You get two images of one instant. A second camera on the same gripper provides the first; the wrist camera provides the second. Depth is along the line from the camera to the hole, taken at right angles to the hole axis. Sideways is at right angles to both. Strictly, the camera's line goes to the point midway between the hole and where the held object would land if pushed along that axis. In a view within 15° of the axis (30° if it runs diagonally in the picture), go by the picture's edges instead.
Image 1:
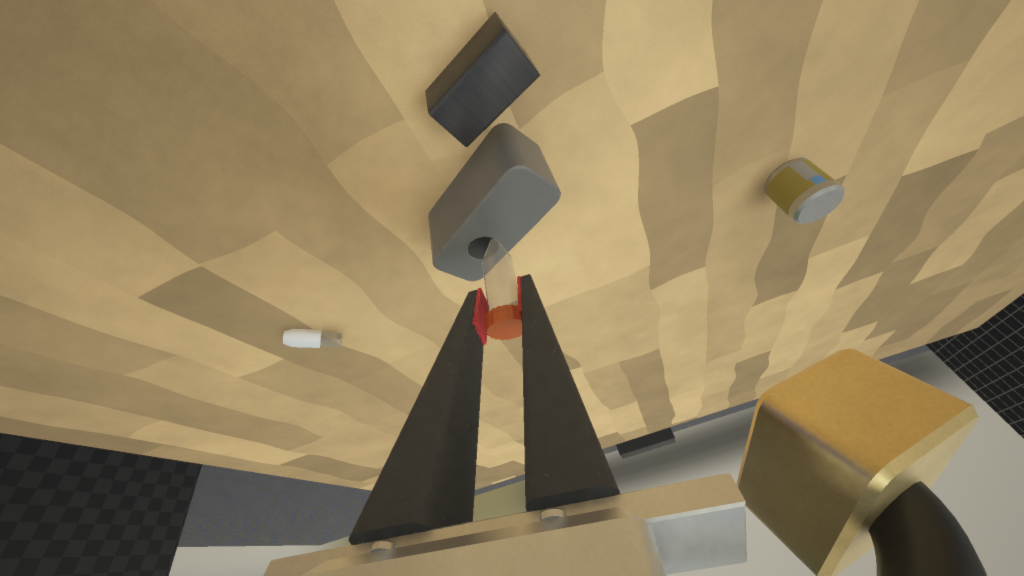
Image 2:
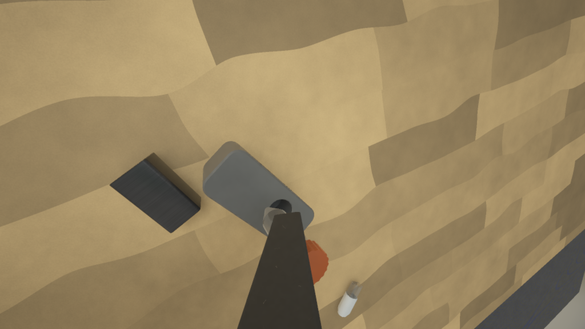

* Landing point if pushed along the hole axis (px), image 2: (264, 205)
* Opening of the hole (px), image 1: (483, 248)
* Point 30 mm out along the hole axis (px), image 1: (492, 290)
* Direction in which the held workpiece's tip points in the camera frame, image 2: [-0.43, -0.28, 0.86]
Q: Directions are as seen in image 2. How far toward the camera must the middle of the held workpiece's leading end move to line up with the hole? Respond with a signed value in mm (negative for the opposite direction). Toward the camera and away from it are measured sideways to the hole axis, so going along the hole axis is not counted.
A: -10.7
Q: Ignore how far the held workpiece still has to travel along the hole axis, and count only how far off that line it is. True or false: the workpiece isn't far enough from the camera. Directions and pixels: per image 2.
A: True
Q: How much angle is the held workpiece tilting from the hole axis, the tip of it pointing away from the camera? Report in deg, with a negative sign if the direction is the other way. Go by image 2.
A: -5.1
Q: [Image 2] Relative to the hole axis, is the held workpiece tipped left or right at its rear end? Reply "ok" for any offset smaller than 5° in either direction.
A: ok
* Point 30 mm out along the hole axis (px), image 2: (298, 234)
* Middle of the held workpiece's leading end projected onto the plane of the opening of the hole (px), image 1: (491, 232)
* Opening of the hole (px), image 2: (280, 211)
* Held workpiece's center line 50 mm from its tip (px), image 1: (507, 325)
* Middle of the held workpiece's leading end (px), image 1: (494, 241)
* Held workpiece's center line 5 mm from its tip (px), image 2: (270, 213)
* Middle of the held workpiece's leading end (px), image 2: (267, 209)
